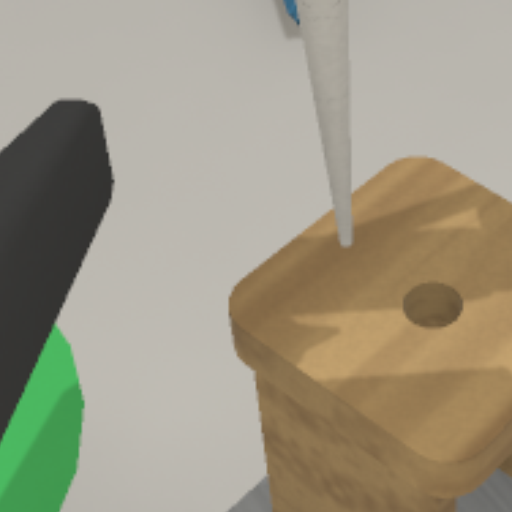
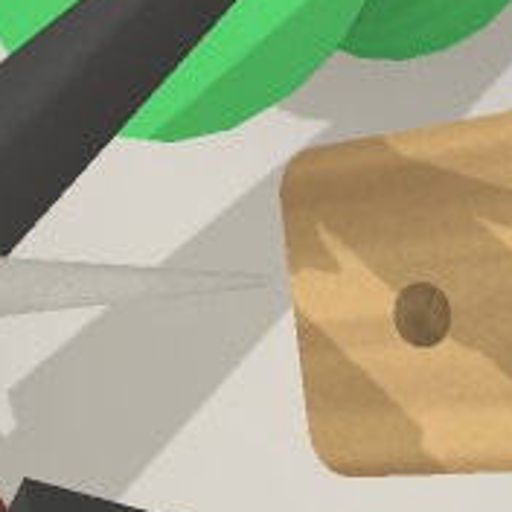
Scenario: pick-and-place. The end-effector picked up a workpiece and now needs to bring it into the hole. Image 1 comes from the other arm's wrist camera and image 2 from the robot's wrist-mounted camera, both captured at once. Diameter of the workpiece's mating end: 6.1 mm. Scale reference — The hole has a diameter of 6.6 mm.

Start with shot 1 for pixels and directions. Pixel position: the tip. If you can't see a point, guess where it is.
(346, 242)
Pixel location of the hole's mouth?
(432, 305)
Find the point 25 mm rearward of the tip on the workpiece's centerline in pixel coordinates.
(326, 42)
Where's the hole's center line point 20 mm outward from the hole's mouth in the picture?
(434, 172)
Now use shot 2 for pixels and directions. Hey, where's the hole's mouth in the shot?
(422, 314)
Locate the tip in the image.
(270, 280)
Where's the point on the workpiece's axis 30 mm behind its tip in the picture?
(55, 285)
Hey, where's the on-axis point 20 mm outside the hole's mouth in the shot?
(294, 329)
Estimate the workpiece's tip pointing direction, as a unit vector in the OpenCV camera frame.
[0.79, 0.00, 0.61]
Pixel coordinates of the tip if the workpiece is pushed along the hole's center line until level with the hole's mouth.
(351, 273)
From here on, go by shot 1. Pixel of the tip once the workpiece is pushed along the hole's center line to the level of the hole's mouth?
(350, 324)
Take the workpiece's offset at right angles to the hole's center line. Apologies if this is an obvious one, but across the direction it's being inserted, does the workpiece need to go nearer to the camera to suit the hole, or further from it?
further
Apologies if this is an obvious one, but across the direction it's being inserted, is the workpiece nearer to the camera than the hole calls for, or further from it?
nearer
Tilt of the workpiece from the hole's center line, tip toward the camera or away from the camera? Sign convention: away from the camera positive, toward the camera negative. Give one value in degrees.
-1.5
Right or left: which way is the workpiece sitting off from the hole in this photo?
left
